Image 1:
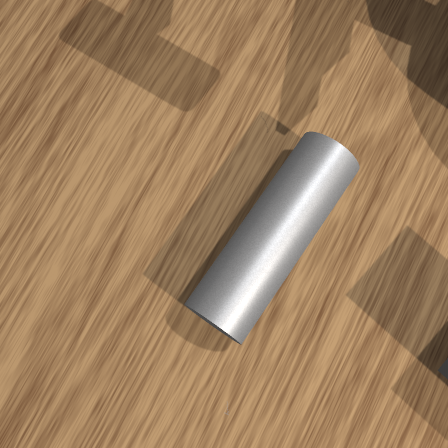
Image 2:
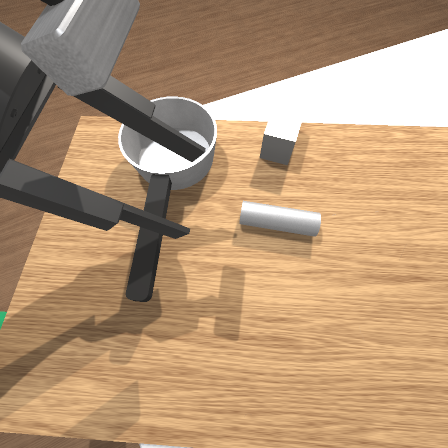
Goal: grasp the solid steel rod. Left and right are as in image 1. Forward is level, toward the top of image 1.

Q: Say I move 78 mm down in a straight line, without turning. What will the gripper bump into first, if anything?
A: The pan
